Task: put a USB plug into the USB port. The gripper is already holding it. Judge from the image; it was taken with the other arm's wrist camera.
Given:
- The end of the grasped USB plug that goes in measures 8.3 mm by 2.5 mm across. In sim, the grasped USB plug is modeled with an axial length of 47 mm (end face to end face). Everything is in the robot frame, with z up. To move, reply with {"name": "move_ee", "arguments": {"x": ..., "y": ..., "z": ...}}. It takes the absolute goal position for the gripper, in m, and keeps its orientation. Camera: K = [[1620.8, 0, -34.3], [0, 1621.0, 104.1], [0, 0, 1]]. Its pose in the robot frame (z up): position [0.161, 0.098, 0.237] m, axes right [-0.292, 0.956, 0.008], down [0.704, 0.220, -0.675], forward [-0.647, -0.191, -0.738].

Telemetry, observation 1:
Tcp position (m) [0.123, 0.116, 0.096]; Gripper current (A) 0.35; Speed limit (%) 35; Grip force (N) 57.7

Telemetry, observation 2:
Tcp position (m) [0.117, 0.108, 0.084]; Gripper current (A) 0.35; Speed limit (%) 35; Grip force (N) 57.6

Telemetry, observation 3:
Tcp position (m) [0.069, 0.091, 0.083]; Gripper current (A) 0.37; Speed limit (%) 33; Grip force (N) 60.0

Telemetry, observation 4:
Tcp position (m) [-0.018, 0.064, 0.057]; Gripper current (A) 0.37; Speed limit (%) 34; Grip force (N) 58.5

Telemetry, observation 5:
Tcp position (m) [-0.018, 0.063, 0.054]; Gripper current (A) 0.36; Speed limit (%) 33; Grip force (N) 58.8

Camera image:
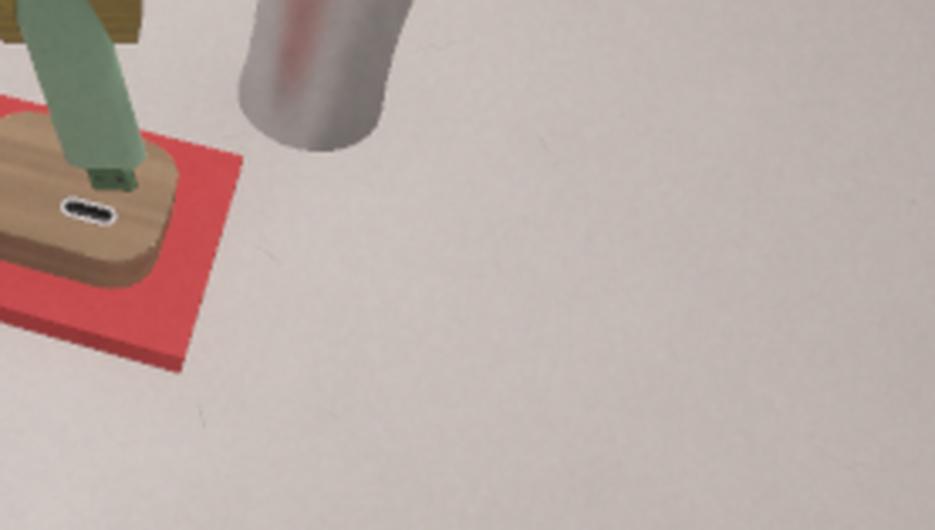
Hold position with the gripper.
{"name": "move_ee", "arguments": {"x": -0.018, "y": 0.063, "z": 0.054}}

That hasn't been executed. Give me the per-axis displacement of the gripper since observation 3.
[-0.087, -0.028, -0.029]

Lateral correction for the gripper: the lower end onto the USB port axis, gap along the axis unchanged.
{"name": "move_ee", "arguments": {"x": -0.019, "y": 0.059, "z": 0.054}}

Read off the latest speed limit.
33%
